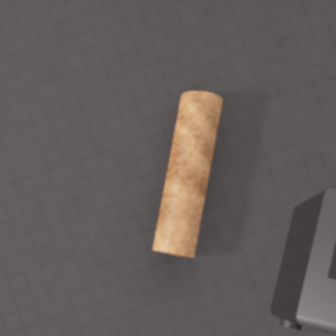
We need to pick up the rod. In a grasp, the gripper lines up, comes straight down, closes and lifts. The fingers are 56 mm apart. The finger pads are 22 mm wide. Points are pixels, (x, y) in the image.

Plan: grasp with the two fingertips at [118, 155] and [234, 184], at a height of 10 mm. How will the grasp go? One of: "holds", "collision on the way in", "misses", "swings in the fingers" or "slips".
holds
